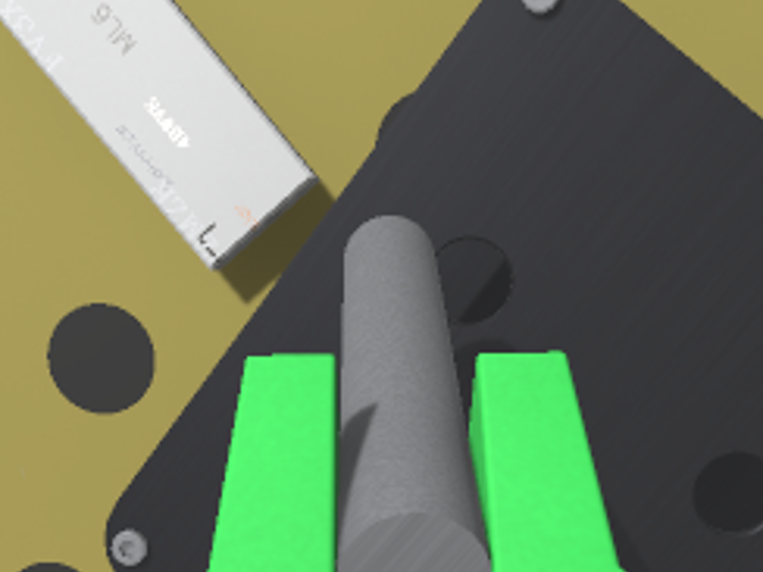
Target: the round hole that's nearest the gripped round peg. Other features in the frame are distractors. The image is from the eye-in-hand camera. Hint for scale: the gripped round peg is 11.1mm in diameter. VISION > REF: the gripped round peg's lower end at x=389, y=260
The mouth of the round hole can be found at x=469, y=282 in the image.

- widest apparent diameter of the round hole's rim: 85 px
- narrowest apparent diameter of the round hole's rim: 82 px
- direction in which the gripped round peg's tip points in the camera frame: [-0.02, -0.51, 0.86]
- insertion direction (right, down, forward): [0.08, -0.23, 0.97]
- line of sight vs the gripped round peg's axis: 17°

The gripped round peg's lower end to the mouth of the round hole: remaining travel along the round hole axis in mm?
Unclear from nearly end-on: probably 7 to 26 mm. A side view would help.
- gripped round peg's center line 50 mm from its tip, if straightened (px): x=346, y=259
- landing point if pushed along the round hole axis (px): x=399, y=261

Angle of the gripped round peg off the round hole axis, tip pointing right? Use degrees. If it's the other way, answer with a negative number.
-5

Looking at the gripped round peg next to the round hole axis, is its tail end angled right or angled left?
right

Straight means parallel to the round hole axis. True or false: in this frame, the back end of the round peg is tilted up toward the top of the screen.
False

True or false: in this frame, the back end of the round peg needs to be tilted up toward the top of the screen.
True

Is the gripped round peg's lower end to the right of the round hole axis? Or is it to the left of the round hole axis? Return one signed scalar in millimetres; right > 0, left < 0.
-9.5

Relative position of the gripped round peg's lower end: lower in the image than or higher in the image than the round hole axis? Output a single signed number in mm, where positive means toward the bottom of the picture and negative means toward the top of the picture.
-2.8
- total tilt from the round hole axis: 18°
